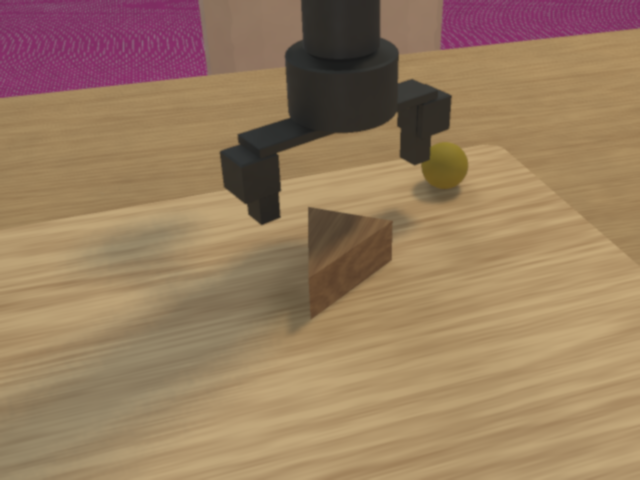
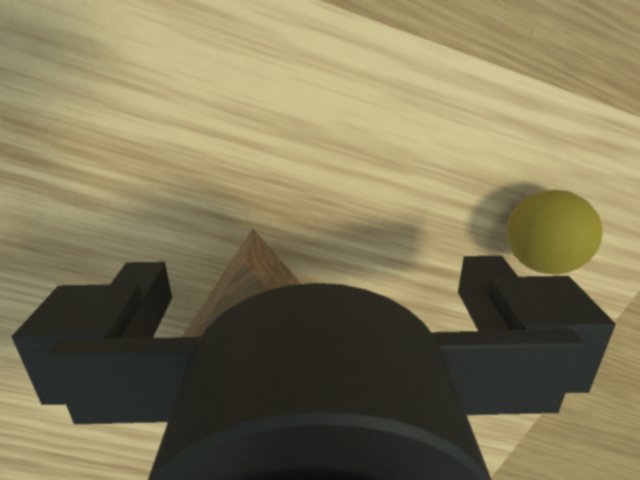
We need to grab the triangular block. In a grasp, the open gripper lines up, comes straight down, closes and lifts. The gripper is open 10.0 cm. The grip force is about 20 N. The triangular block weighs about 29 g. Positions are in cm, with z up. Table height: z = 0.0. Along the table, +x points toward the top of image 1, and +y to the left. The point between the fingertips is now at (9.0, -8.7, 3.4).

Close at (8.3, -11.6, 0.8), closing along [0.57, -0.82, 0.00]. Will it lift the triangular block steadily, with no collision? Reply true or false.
false
